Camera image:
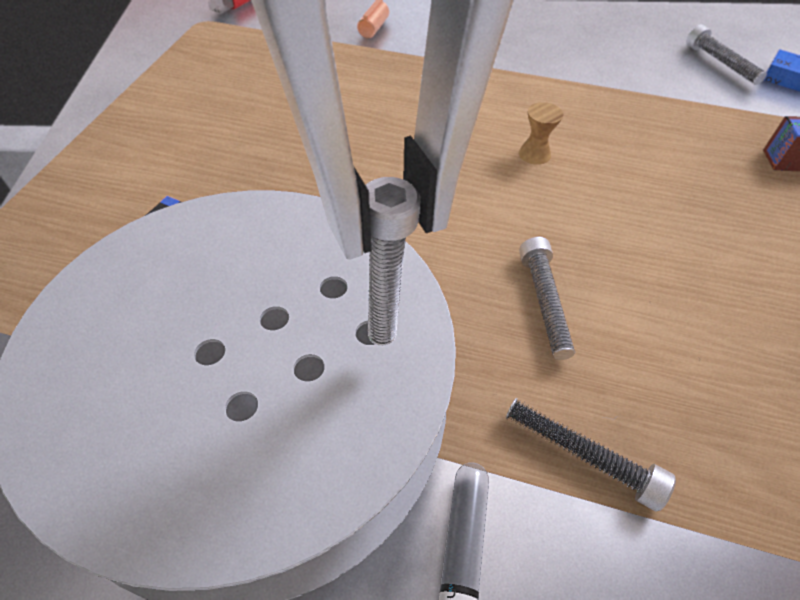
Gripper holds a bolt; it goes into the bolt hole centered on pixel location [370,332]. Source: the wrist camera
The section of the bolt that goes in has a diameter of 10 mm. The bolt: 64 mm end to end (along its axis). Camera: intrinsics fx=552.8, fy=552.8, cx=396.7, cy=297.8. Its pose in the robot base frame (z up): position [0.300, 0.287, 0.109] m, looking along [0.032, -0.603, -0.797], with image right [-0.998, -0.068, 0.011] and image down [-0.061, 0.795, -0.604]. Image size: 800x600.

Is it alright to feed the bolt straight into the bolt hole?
Not yet. Tilt the bolt's tail end 2 degrees left, pivoting on its tip. Move the bolt 4.2 mm left and 11.0 mm away from the camera. Then slide it straight in.
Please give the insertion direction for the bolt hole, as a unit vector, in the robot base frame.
[0.00, 0.00, -1.00]
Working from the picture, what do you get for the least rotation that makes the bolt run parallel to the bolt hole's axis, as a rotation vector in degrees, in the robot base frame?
[1, 3, 0]
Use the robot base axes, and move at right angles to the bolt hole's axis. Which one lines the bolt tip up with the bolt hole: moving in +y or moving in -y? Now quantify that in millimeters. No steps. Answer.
-y, 10.4 mm
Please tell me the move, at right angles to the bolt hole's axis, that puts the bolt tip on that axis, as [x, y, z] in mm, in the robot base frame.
[5.5, -10.4, 0.0]
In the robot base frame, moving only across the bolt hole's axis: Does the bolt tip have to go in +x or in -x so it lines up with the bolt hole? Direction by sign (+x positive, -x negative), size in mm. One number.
5.5
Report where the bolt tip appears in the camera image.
(381, 334)
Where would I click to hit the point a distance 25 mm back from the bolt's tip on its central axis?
(384, 290)
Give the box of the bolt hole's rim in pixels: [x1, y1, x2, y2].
[355, 320, 385, 345]
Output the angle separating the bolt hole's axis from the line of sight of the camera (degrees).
34 degrees
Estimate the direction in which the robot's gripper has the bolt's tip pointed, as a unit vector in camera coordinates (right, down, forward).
[-0.05, 0.59, 0.80]
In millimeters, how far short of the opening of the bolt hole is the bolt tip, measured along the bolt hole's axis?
15.2 mm
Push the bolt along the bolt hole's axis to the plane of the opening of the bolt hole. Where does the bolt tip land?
(382, 357)
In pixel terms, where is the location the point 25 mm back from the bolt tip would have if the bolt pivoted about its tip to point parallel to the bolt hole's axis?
(381, 289)
